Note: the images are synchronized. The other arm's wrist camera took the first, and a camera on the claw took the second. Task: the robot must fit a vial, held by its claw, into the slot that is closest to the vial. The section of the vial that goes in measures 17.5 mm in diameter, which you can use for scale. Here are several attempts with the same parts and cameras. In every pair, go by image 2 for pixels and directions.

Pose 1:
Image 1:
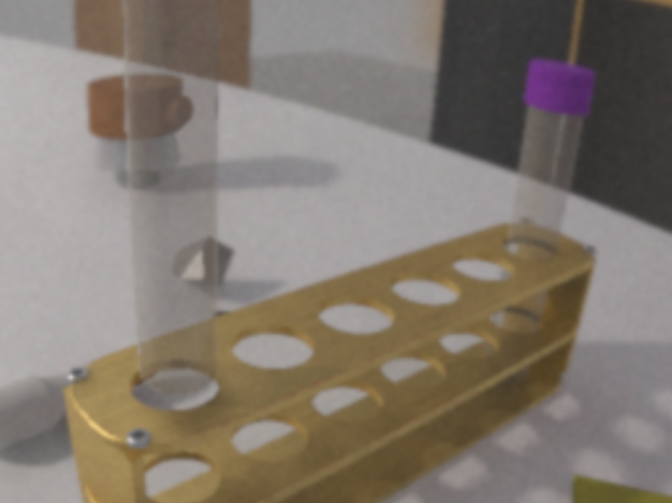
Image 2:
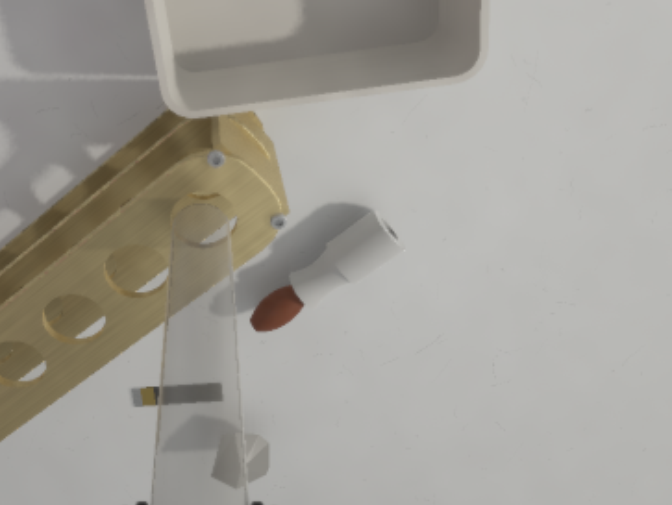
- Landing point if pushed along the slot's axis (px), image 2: (201, 222)

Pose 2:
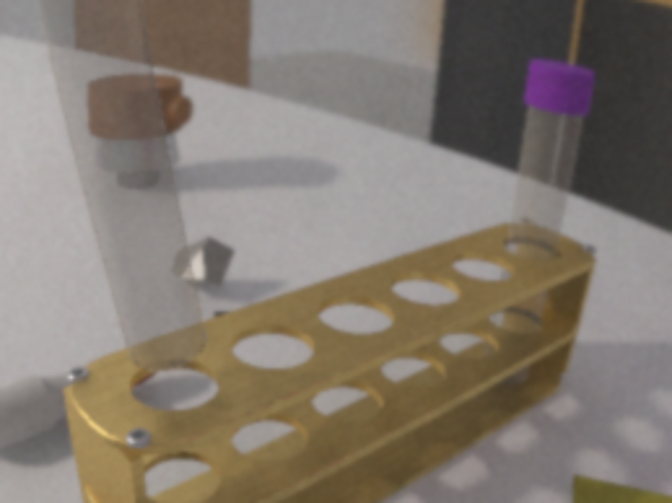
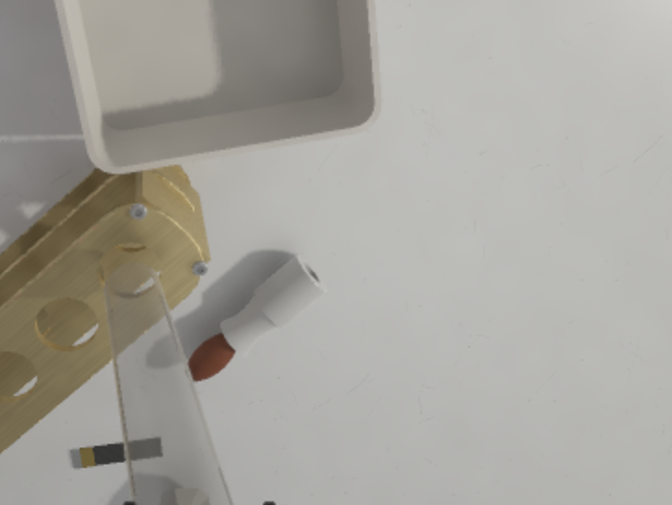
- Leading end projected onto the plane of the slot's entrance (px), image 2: (132, 270)

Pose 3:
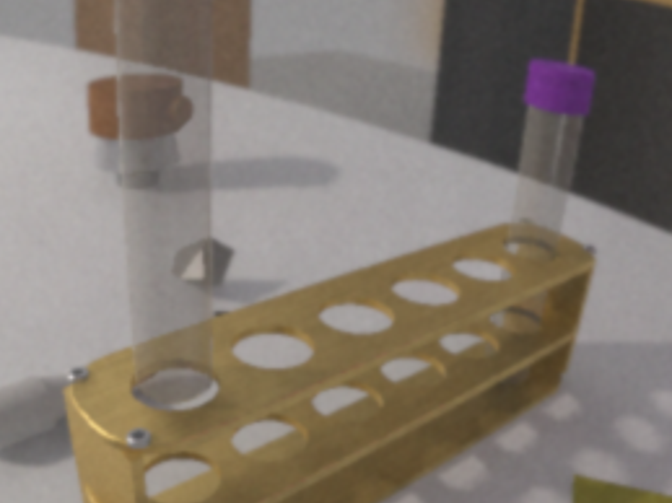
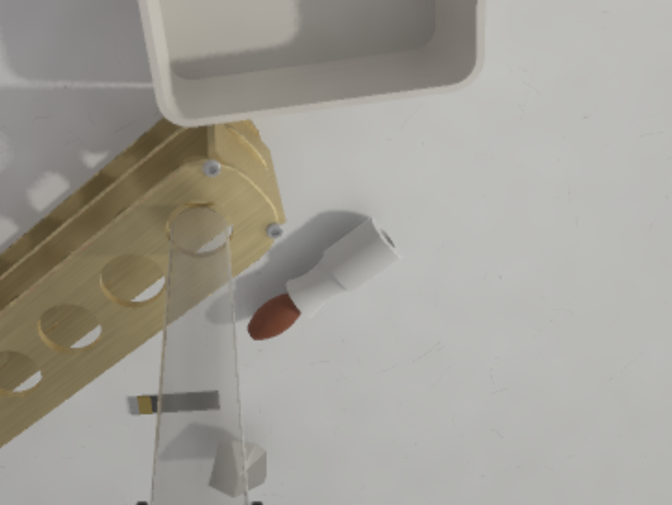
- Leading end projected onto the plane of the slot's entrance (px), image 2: (199, 229)

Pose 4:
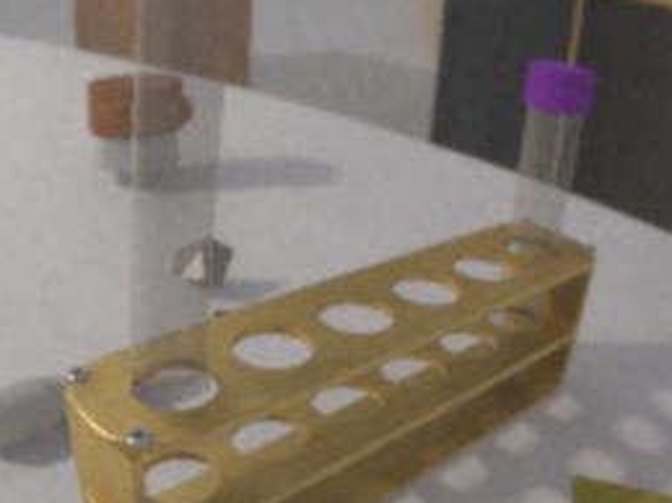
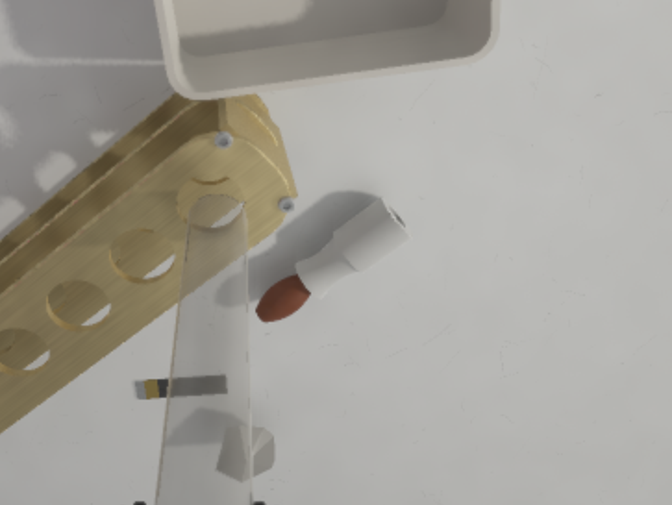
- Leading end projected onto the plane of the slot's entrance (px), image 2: (217, 214)
